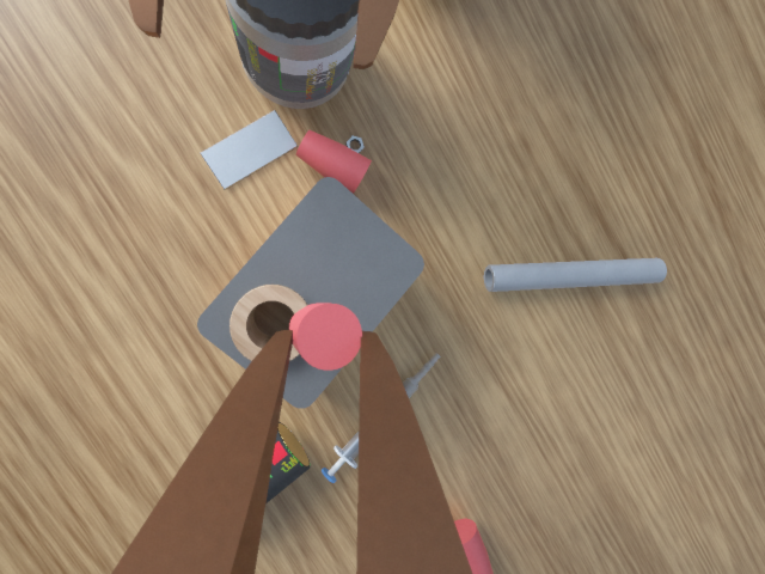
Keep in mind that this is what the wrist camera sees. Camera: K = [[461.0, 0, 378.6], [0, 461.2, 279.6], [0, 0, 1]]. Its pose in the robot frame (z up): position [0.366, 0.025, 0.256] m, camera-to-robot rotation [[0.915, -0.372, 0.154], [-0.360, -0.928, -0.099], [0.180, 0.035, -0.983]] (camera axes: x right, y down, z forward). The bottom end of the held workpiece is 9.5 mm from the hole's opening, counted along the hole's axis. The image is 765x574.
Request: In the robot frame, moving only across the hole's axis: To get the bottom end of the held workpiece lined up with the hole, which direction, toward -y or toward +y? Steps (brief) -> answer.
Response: Move to the right ≈ -16.0 mm, along [0.93, -0.37, 0.00]
Move toward the bottom of the picture ≈ 0.2 mm, along [-0.37, -0.93, 0.00]
y: -16.0 × -0.37 + 0.2 × -0.93 = 5.7 mm
Answer: +y

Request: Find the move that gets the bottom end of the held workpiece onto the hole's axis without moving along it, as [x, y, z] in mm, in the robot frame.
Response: [-15.0, 5.7, 0.0]

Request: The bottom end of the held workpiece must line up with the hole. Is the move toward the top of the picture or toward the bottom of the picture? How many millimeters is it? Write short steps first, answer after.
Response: Tip at [309, 327], hole at [271, 325]
Gap along the axis ≈ 9.5 mm
Pushed straight in, it lands at [308, 324]
Its miss has a component of 0.5 px toward the top of the picture
Scale that way ≈ 2.23 px/mm
Offset = 0.5 / 2.23 = 0.2 mm
Answer: down, 0.2 mm

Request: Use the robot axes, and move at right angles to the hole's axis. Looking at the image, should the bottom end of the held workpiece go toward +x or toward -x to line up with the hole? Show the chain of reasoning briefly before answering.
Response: Move to the right ≈ -16.0 mm, along [0.93, -0.37, 0.00]
Move toward the bottom of the picture ≈ 0.2 mm, along [-0.37, -0.93, 0.00]
x: -16.0 × 0.93 + 0.2 × -0.37 = -15.0 mm
Answer: -x

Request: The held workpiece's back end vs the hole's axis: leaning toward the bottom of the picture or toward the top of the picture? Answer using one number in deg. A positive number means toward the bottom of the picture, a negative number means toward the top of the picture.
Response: -3

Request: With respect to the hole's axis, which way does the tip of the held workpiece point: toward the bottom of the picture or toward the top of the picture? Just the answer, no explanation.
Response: down

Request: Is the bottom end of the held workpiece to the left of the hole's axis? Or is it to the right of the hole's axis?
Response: right
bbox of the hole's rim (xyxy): [246, 300, 297, 350]
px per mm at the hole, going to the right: 2.3
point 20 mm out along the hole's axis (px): [269, 332]
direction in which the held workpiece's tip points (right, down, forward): [-0.33, 0.01, 0.94]
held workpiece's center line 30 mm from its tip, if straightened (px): [311, 338]
